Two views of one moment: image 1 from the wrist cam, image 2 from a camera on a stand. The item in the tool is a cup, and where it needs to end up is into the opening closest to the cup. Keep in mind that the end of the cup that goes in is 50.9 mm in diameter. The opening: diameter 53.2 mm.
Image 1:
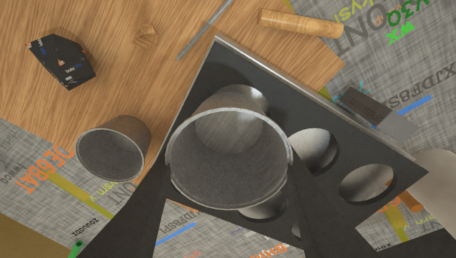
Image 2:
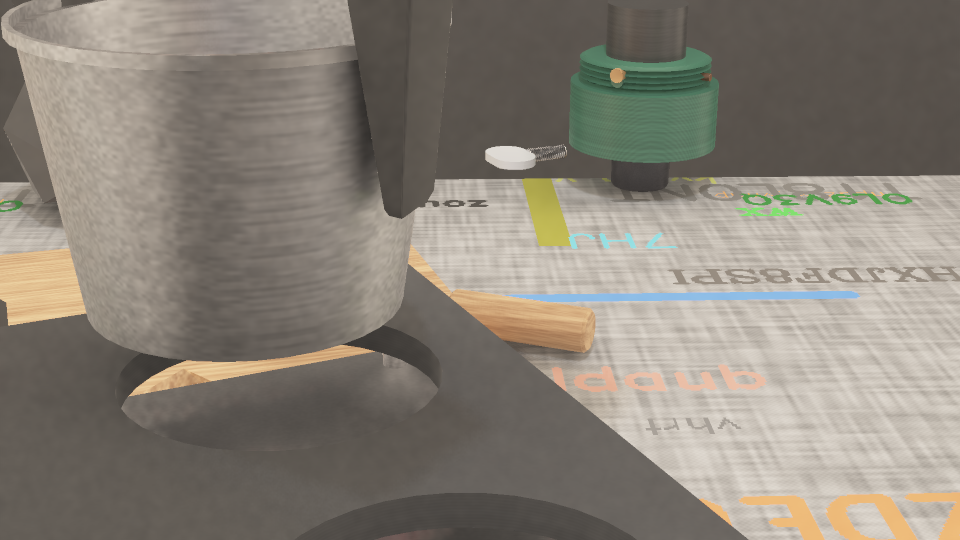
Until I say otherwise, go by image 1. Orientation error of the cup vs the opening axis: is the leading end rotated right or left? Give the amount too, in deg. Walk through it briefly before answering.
Leading end at (228,125)
30 mm back along its center line: (228,148)
If it were straight, that would be at (228,148)
The difference has a component of 0.0 px right
At about 1.66 px/mm, that's 0.0 / 1.66 = 0.0 mm
Its tail end leans asin(0.0 / 30) = 0° that way
=> 0°
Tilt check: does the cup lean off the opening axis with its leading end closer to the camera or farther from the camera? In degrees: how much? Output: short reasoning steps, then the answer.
Leading end at (228,125)
30 mm back along its center line: (228,148)
If it were straight, that would be at (228,148)
The difference has a component of 0.0 px farther from the camera
At about 1.39 px/mm, that's 0.0 / 1.39 = 0.0 mm
Its tail end leans asin(0.0 / 30) = 0° that way
=> 0°
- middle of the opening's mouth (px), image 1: (237,117)
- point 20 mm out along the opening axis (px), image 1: (238,130)
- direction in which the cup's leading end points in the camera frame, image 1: [0.00, -0.48, 0.88]
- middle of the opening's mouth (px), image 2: (281,375)
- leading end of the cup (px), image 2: (247,298)
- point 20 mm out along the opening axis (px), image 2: (275,261)
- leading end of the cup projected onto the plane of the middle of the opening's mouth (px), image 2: (251,366)
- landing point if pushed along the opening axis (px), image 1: (228,118)
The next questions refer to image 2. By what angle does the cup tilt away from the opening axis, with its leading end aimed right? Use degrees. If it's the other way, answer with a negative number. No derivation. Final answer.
0
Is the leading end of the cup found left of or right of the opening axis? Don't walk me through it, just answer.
left
